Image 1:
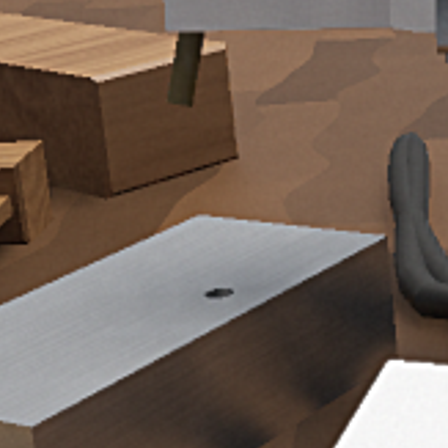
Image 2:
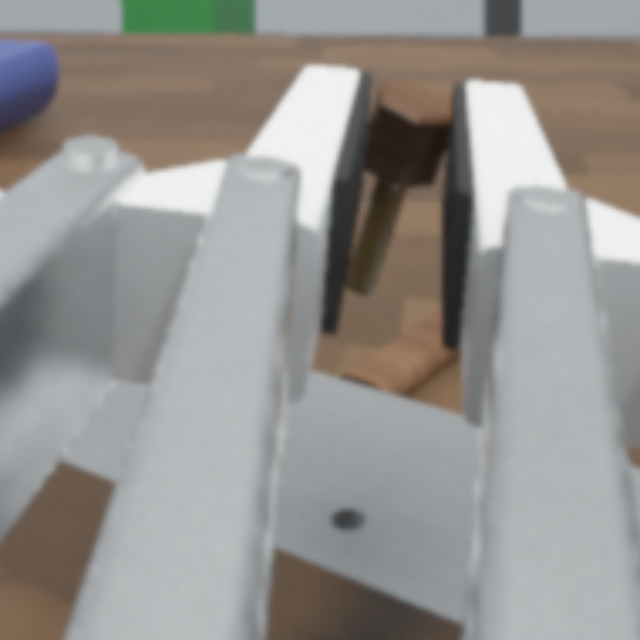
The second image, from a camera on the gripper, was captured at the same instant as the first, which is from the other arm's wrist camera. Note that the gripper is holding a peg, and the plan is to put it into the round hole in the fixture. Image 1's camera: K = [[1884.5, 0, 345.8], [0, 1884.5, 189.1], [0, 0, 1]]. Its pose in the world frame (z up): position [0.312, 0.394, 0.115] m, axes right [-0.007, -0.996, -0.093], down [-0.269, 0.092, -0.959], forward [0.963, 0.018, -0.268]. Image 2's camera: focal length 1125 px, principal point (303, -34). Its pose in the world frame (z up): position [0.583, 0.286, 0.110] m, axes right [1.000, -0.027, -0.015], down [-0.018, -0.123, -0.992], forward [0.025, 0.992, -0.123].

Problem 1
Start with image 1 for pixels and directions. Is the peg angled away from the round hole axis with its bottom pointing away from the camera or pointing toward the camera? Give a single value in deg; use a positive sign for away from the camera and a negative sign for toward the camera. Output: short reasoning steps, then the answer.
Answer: If it were straight, the peg would be seen about 78° from end-on
It's seen about 90° from end-on
Its tail end leans 90 - 78 = 12° away from the camera, so its bottom points toward the camera
Answer: -12
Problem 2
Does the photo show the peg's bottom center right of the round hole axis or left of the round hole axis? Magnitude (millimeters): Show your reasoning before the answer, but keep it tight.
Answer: Bottom at (179, 105), round hole at (219, 293)
Gap along the axis ≈ 30.0 mm
Pushed straight in, it lands at (201, 290)
Its miss has a component of 17.1 px left
Scale that way ≈ 6.41 px/mm
Offset = 17.1 / 6.41 = 2.7 mm
Answer: Left, 2.7 mm
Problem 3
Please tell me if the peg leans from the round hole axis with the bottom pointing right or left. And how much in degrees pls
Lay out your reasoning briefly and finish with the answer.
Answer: Bottom at (179, 105)
10 mm back along its center line: (190, 40)
If it were straight, that would be at (171, 40)
The difference has a component of 18.6 px right
At about 6.6 px/mm, that's 18.6 / 6.6 = 2.8 mm
Its tail end leans asin(2.8 / 10) = 16° that way, so its bottom points left
Answer: Left, 16 degrees
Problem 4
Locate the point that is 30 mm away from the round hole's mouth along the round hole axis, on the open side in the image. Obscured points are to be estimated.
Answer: (197, 106)
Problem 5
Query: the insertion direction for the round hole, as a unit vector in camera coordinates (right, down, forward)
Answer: [0.09, 0.96, 0.27]
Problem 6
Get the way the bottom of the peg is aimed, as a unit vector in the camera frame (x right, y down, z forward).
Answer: [-0.17, 0.99, 0.03]
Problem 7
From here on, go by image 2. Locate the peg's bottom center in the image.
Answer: (359, 285)
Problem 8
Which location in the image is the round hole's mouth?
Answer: (347, 519)
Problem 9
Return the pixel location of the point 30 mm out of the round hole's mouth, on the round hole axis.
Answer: (345, 295)
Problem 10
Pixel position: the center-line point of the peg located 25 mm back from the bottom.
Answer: (412, 117)
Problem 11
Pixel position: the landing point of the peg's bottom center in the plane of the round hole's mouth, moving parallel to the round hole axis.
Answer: (361, 505)
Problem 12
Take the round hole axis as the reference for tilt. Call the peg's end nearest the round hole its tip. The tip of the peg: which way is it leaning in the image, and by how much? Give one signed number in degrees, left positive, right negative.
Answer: 15°
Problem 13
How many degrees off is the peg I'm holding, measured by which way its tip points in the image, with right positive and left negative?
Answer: -15°
